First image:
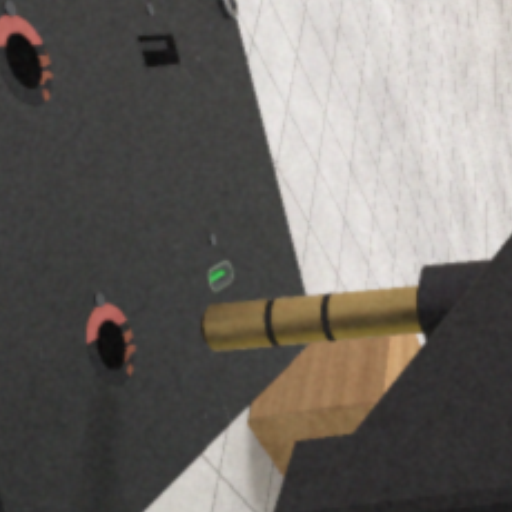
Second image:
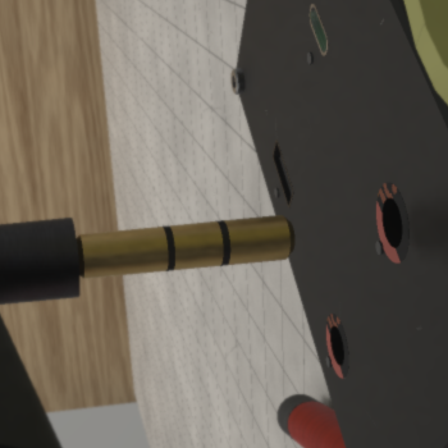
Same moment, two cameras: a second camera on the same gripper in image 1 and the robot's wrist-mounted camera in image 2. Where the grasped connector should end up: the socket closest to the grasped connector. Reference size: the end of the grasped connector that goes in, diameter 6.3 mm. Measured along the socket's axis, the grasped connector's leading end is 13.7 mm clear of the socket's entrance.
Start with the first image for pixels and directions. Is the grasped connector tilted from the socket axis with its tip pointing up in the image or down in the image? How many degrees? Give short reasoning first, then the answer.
Tip at (207, 328)
30 mm back along its center line: (429, 308)
If it were straight, that would be at (426, 295)
The difference has a component of 13.4 px down in the image
At about 7.66 px/mm, that's 13.4 / 7.66 = 1.7 mm
Its tail end leans asin(1.7 / 30) = 3° that way, so its tip points up in the image
Final answer: Up, 3°
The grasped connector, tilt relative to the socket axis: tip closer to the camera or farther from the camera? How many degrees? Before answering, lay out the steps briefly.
Tip at (207, 328)
30 mm back along its center line: (429, 308)
If it were straight, that would be at (426, 295)
The difference has a component of 1.3 px farther from the camera
At about 1.86 px/mm, that's 1.3 / 1.86 = 0.7 mm
Its tail end leans asin(0.7 / 30) = 1° that way, so its tip points closer to the camera
Final answer: Closer, 1°
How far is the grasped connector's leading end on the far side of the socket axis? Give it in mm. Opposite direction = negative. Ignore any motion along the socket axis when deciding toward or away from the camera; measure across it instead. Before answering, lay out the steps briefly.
The first image: tip at (207, 328), socket at (111, 345)
The second image: tip at (289, 236), socket at (392, 222)
Let g be the gap along the axis, d the offset away from the first image's camera, and s the offset downward in the first image
s ≈ -0.3 mm
In the first image it looks 11.9 mm out along the axis: 0.86 g + 0.5 d = 11.9
In the second image it looks 0.0 mm across the axis (down is positive): -0.95 d - 0.31 s = 0.0
Solving: g = 13.8 mm, d = 0.1 mm
Final answer: 0.1
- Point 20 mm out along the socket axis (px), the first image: (253, 323)
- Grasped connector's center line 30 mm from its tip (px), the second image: (74, 257)
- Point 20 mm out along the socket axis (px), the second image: (244, 242)
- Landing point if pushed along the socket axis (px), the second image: (391, 222)
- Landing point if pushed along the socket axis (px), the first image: (111, 342)
